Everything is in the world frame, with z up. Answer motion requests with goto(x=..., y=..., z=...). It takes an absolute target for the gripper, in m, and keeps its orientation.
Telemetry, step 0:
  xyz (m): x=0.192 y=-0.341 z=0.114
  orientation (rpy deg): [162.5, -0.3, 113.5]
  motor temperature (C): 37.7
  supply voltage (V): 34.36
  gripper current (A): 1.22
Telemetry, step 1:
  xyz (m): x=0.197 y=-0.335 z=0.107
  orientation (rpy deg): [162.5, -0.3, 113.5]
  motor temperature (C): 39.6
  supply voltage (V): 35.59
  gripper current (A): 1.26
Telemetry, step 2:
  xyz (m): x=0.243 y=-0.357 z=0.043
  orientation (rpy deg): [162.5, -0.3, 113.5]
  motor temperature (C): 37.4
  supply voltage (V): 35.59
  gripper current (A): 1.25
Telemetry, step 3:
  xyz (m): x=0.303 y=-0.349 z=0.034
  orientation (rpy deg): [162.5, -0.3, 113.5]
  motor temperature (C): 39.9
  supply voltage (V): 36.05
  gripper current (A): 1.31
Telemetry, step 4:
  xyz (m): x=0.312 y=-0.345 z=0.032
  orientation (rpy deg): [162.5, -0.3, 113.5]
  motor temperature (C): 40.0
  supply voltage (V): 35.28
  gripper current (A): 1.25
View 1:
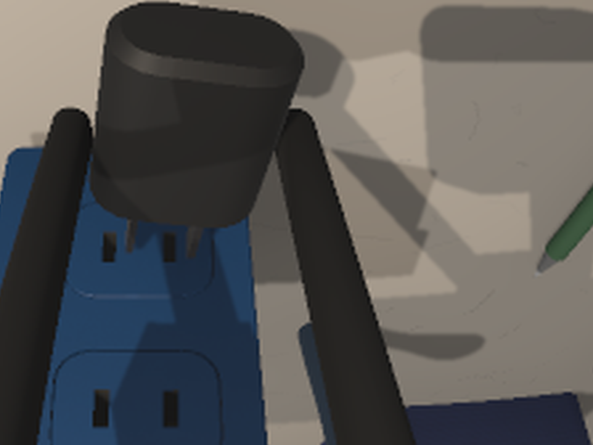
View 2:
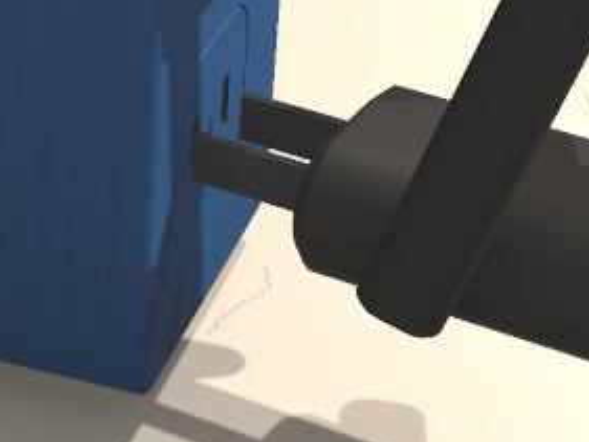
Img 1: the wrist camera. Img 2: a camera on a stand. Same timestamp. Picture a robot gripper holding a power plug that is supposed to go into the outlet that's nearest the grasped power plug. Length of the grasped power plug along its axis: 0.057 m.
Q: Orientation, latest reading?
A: [162.5, -0.3, 113.5]
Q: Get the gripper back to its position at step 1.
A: goto(x=0.197, y=-0.335, z=0.107)
